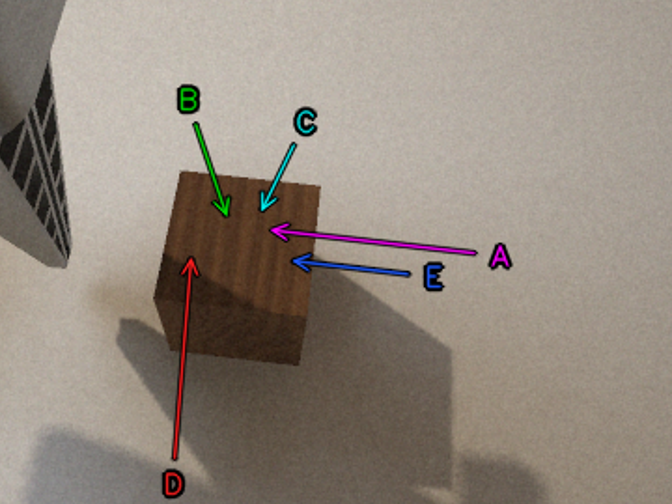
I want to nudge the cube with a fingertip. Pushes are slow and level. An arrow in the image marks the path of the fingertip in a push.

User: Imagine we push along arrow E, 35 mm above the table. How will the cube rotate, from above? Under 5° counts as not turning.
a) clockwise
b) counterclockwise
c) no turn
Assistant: c
